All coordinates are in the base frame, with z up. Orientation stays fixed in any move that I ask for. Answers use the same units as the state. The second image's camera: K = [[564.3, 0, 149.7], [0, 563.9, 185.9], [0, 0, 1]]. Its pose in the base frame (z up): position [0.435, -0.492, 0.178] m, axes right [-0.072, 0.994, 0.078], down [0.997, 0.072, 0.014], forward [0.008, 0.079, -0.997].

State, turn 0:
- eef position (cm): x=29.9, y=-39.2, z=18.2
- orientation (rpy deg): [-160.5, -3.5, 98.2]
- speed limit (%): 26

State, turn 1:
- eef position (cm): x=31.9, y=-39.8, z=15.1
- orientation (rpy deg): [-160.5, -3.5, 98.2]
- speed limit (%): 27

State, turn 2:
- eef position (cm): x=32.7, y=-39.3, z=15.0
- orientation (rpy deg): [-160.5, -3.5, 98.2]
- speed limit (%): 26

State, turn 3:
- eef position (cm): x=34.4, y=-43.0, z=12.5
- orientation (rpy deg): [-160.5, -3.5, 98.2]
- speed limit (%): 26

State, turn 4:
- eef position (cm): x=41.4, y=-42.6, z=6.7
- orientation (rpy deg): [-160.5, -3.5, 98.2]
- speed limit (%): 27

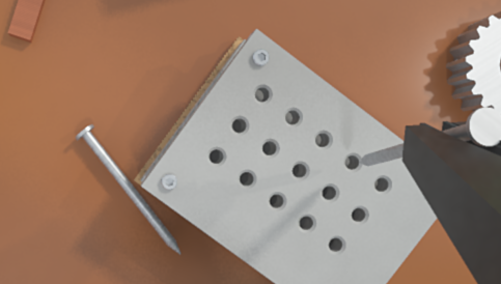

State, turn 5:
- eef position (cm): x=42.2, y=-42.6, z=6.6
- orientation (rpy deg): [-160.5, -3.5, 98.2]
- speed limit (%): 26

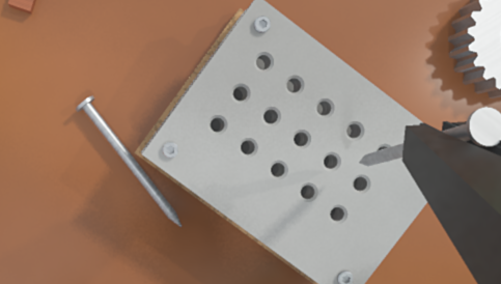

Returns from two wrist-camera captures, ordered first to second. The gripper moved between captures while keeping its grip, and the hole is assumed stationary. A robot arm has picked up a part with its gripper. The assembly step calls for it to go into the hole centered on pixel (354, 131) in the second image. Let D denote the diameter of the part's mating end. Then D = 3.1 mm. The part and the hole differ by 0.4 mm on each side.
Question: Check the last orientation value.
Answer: [-160.5, -3.5, 98.2]

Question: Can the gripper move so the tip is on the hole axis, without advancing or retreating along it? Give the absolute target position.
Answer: x=41.4, y=-42.5, z=6.7
